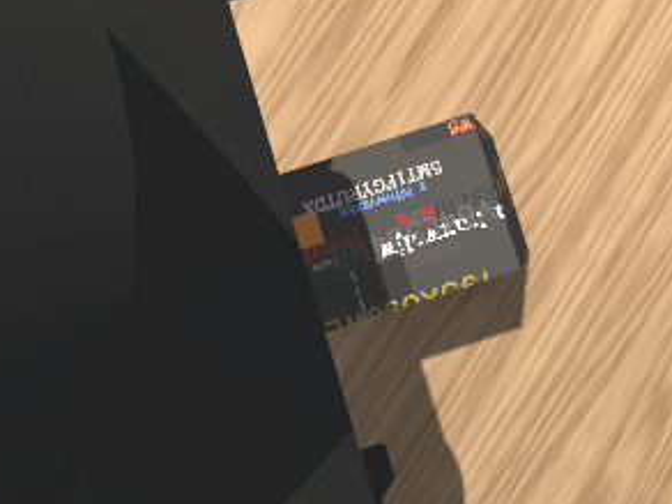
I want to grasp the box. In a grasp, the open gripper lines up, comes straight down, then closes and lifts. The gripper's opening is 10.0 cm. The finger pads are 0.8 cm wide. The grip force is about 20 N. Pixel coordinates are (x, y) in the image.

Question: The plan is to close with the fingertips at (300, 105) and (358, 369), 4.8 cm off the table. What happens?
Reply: It's held firmly, and lifts cleanly.
